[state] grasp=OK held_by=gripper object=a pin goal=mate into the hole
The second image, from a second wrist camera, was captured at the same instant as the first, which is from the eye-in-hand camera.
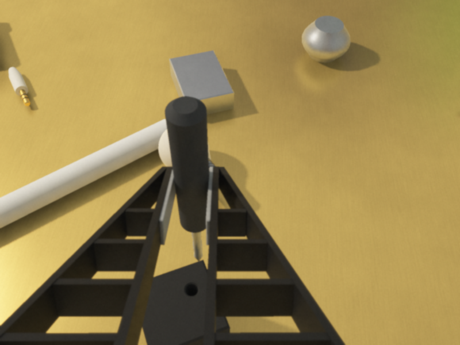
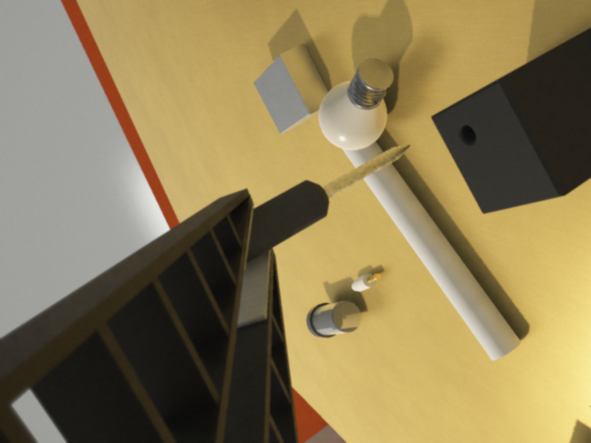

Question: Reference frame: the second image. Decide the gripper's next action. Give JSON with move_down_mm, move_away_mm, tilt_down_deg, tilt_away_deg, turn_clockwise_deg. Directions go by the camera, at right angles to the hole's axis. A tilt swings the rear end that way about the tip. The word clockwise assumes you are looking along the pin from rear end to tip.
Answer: {"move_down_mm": 5.0, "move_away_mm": -3.5, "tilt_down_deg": 0, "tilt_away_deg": 0, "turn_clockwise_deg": 0}
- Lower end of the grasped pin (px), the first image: x=198, y=261
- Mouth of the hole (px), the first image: x=191, y=289
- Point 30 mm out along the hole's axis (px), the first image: x=187, y=253
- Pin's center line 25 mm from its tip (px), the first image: x=195, y=226
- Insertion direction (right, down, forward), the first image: [-0.02, 0.61, 0.80]
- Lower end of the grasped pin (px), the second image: x=409, y=145
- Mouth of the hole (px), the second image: x=467, y=134
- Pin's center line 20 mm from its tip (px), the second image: x=347, y=180
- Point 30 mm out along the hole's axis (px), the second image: x=376, y=188
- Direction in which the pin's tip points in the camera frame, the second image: [0.82, -0.47, 0.34]
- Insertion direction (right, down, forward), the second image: [0.82, -0.47, 0.34]
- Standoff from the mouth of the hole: 13.9 mm
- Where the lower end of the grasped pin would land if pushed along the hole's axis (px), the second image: x=449, y=122
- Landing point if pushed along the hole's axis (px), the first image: x=200, y=276
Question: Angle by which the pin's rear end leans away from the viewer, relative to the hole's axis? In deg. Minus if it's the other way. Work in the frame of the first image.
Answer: 0
